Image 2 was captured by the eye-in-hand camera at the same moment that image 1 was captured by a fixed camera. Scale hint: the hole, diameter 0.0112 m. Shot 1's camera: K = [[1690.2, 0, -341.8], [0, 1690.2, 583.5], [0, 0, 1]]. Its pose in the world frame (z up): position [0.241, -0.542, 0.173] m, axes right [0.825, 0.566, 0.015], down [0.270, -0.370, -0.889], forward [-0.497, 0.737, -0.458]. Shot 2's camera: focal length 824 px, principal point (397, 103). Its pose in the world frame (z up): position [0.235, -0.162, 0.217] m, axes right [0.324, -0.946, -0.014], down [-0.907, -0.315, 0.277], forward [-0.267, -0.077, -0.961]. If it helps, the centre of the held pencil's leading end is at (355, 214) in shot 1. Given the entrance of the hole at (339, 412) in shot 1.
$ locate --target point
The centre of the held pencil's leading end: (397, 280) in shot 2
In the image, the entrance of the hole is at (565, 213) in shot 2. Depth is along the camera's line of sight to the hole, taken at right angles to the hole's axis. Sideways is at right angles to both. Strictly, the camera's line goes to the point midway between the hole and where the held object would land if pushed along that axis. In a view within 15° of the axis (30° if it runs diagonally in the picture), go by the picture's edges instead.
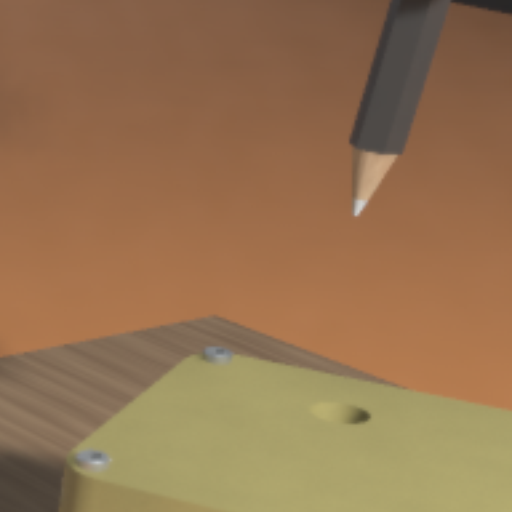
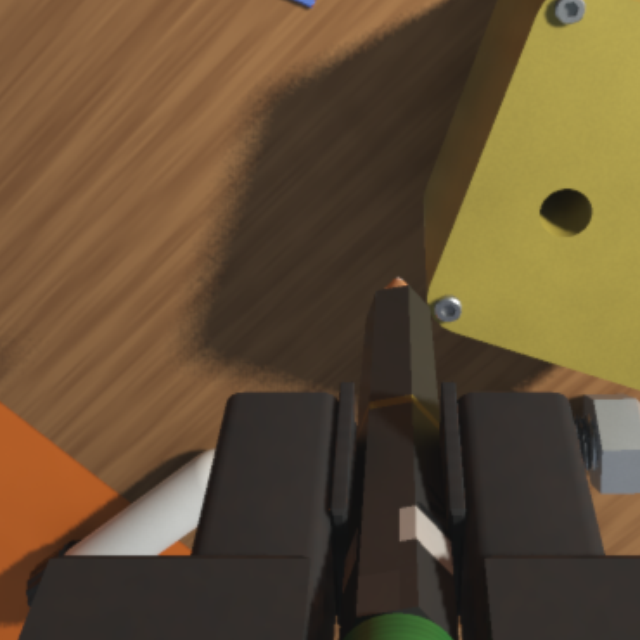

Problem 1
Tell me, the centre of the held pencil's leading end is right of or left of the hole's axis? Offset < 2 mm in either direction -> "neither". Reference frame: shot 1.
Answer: Left
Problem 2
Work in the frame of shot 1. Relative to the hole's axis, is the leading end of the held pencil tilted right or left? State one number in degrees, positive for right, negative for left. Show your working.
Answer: Leading end at (355, 214)
30 mm back along its center line: (401, 63)
If it were straight, that would be at (386, 61)
The difference has a component of 14.9 px right
At about 5.53 px/mm, that's 14.9 / 5.53 = 2.7 mm
Its back end leans asin(2.7 / 30) = 5° that way, so its leading end points left
So: -5
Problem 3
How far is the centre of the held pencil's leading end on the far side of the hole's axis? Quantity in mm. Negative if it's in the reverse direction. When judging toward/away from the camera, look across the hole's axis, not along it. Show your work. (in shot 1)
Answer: Shot 1: leading end at (355, 214), hole at (339, 412)
Shot 2: leading end at (397, 280), hole at (565, 213)
Let g be the gap along the axis, d the offset away from shot 1's camera, and s the offset to the right in shot 1
s ≈ -4.8 mm
In shot 1 it looks 39.6 mm out along the axis: 0.94 g + 0.33 d = 39.6
In shot 2 it looks -31.8 mm across the axis (right is positive): -0.84 d + 0.54 s = -31.8
Solving: g = 29.9 mm, d = 34.8 mm
So: 34.8
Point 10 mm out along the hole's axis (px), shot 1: (350, 363)
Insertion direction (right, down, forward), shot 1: [-0.02, 0.89, 0.46]
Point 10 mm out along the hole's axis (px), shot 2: (575, 233)
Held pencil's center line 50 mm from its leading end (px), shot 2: (397, 450)
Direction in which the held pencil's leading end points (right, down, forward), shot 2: [0.00, -0.19, 0.98]
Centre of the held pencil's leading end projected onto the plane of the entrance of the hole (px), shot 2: (399, 212)
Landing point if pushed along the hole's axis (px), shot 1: (326, 354)
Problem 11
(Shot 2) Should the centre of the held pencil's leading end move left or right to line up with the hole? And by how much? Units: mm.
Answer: Right, 34.3 mm
